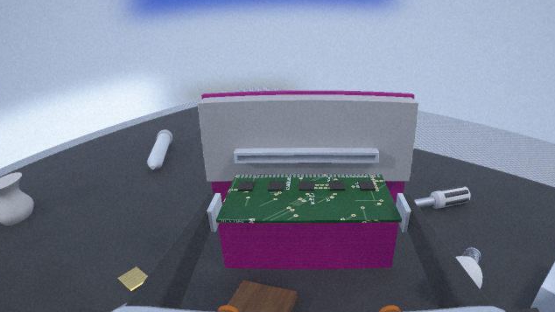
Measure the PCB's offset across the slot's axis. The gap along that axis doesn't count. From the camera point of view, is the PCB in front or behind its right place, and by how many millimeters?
Behind, 3 mm
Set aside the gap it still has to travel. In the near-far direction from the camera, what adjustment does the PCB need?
Move it nearer the camera.
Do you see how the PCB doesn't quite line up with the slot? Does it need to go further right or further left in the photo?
It needs to go further left.
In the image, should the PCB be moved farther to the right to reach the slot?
No
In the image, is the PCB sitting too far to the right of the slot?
Yes
